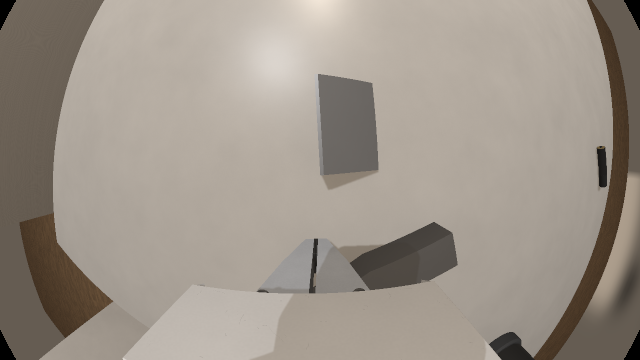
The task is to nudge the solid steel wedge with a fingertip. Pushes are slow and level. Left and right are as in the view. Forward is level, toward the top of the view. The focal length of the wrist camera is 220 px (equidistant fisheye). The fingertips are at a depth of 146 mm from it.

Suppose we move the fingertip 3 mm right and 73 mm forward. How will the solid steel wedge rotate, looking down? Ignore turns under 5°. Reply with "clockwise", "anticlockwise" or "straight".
clockwise
